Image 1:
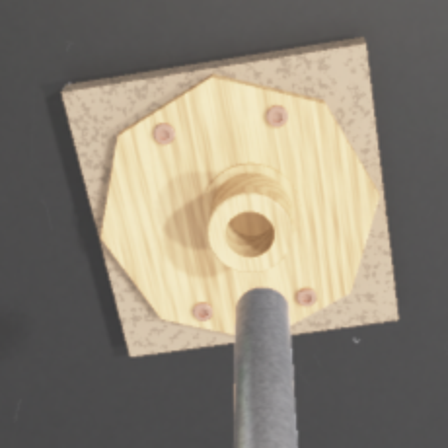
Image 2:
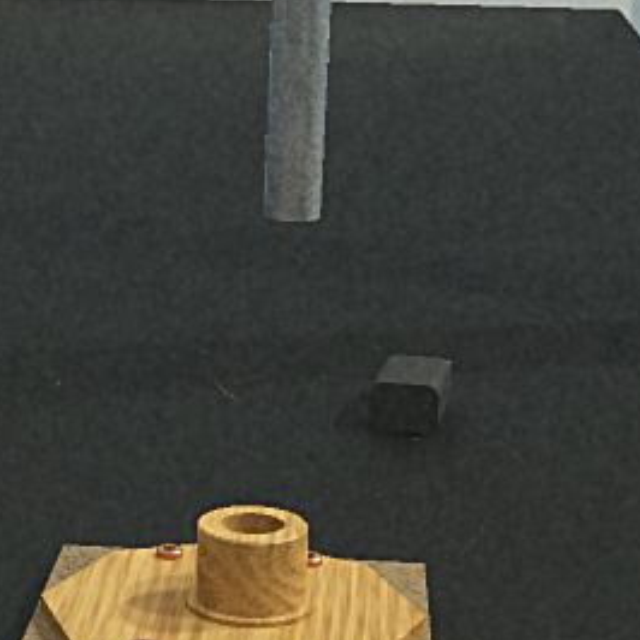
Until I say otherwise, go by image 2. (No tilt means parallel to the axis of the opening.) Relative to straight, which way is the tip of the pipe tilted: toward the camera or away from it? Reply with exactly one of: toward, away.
away
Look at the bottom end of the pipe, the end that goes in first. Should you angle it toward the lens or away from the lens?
toward
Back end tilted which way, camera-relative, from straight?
Toward the camera.
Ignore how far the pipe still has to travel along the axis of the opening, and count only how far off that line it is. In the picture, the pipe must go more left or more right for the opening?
More left
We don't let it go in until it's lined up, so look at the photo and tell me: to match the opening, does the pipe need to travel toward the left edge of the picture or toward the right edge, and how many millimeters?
Toward the left edge, 5.6 mm
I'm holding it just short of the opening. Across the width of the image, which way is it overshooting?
To the right.
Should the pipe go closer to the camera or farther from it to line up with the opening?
Closer
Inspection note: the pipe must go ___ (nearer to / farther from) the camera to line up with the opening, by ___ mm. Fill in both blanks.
Nearer to, 7.4 mm
